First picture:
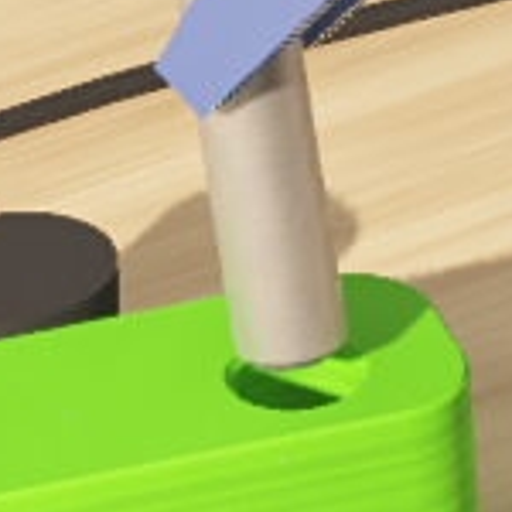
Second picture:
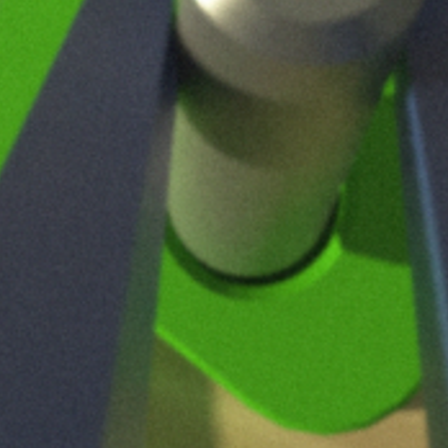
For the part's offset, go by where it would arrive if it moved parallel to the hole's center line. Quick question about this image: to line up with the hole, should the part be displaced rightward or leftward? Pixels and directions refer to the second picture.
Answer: It should be displaced rightward.
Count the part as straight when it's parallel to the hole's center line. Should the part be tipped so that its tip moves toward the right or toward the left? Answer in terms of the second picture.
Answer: Its tip should move toward the right.
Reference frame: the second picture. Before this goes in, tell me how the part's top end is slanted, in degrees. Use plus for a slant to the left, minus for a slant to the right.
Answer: -4°
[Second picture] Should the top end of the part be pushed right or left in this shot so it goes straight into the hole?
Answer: Left.
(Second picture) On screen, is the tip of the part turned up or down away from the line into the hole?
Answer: down
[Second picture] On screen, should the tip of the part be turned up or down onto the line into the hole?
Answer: up
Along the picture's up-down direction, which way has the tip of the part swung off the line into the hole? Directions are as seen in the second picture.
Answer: Downward
